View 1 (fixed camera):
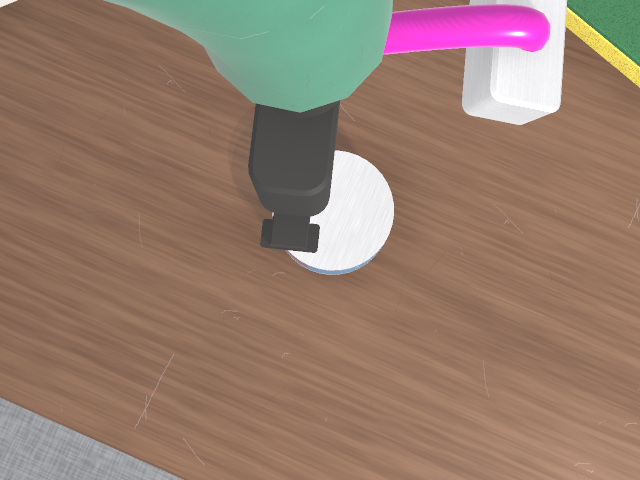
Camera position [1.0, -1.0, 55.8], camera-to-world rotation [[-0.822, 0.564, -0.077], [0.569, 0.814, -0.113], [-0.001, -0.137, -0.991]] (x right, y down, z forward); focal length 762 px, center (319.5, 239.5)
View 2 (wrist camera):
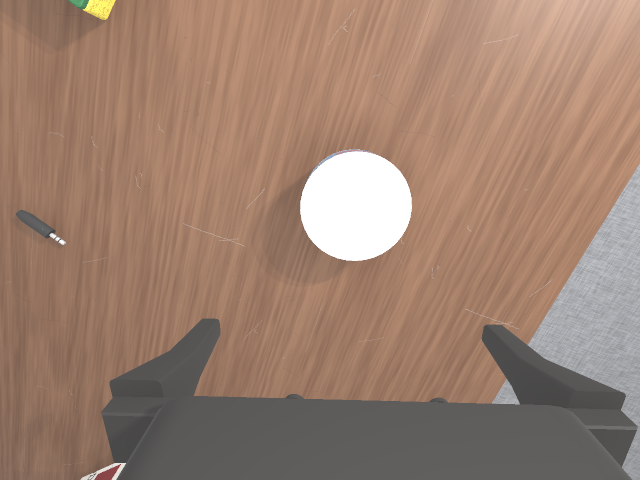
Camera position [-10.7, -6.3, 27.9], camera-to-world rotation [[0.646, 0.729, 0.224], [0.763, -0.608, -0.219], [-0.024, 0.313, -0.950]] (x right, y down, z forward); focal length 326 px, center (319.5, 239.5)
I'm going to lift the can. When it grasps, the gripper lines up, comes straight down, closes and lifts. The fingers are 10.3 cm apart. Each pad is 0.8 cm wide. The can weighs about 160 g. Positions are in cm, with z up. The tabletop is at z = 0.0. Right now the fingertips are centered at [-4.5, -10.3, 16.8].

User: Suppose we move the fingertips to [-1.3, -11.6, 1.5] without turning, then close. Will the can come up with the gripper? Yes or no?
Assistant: No
